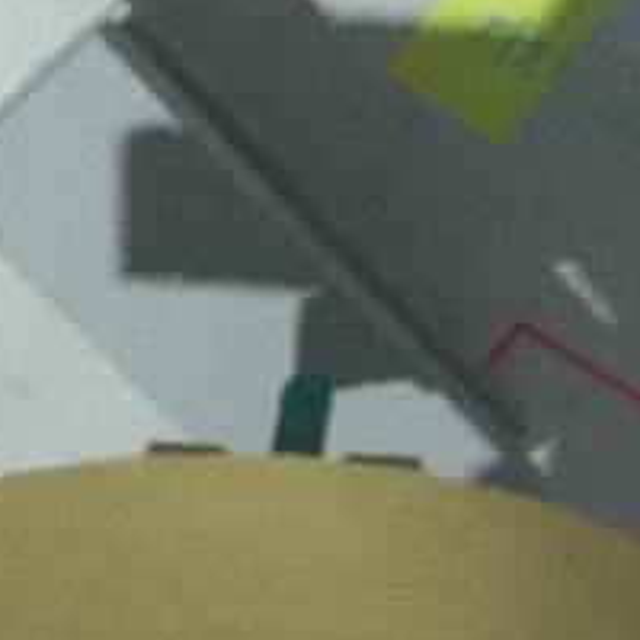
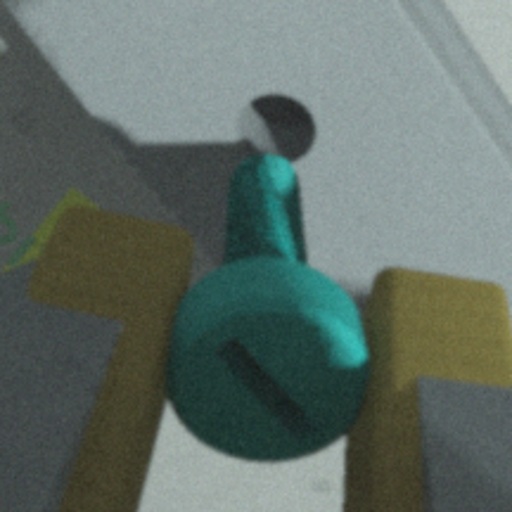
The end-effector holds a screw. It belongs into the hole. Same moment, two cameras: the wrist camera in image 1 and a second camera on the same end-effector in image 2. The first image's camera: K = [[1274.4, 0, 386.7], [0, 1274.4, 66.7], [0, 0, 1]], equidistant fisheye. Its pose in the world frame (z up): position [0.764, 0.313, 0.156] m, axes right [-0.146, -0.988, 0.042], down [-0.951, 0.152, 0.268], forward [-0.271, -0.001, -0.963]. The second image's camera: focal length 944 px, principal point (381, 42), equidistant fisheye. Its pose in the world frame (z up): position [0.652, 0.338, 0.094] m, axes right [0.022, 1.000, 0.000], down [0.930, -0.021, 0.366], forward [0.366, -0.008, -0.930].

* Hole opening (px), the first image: (306, 402)
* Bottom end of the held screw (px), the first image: (308, 390)
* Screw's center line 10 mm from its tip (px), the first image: (298, 445)
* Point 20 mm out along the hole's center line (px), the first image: (304, 498)
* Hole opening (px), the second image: (276, 130)
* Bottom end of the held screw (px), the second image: (264, 185)
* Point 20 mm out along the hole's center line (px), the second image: (246, 268)
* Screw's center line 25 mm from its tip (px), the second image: (267, 352)
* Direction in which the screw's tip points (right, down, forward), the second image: [-0.12, -0.25, 0.96]
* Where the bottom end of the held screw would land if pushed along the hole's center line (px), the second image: (268, 166)
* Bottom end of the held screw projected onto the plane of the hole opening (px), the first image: (308, 376)
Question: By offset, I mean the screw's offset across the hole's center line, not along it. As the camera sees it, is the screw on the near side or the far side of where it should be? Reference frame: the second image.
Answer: the far side
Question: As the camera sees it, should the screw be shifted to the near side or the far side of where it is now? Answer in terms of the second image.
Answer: the near side
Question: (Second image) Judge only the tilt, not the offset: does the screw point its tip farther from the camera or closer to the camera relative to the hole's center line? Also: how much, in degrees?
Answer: Farther, 8°
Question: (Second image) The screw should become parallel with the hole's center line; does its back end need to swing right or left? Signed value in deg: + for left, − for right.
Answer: 5
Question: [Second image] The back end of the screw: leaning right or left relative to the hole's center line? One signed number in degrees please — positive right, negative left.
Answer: 5
